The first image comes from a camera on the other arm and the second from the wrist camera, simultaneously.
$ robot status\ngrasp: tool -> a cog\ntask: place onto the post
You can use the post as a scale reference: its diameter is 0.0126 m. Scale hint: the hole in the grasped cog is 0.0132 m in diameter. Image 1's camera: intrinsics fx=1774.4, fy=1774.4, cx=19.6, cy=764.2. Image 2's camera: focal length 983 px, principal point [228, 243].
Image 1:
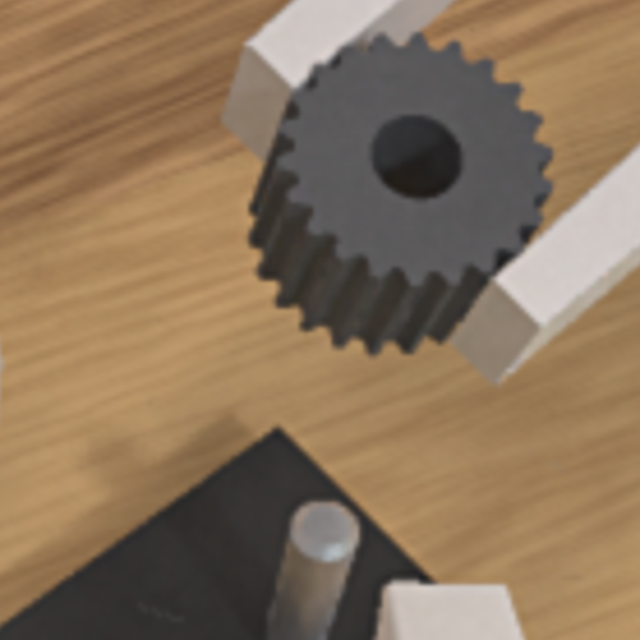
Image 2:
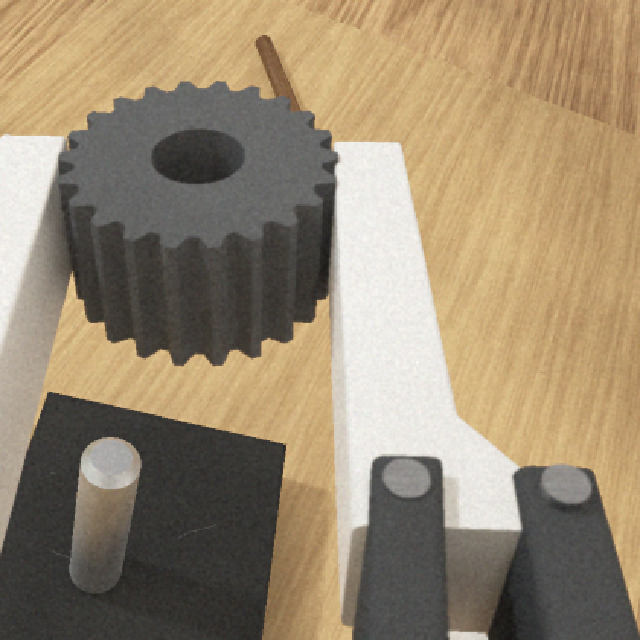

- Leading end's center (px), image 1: [374, 236]
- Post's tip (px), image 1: [326, 525]
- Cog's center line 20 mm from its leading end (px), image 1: [412, 165]
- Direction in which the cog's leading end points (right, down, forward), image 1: [-0.07, 0.21, 0.97]
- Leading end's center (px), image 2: [202, 271]
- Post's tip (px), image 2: [111, 457]
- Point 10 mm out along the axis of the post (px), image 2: [115, 429]
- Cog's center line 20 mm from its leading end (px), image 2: [198, 167]
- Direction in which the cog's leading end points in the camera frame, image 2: [0.01, 0.75, 0.66]
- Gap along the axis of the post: 66.5 mm
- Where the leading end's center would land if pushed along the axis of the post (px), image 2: [155, 497]
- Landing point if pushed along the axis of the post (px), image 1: [315, 466]
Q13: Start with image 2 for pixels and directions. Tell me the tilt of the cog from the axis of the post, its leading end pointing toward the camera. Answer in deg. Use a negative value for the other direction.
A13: 2
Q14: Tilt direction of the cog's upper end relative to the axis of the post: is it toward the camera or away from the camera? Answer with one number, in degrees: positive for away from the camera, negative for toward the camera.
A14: 2
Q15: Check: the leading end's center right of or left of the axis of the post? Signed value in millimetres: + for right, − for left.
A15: 10.2
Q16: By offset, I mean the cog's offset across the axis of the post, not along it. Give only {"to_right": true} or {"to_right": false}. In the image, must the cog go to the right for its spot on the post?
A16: {"to_right": false}
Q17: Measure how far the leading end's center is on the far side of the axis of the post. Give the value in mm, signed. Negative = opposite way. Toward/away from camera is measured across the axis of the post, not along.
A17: -7.5
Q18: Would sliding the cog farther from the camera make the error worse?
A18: No
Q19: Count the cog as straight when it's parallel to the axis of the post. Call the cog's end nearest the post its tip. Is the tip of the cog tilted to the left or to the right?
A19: The tip is tilted to the right.
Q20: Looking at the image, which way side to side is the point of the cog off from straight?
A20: Right
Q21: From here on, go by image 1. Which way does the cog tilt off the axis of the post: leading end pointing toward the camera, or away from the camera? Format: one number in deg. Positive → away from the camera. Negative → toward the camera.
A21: 7
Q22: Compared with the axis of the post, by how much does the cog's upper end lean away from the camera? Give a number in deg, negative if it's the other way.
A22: -7
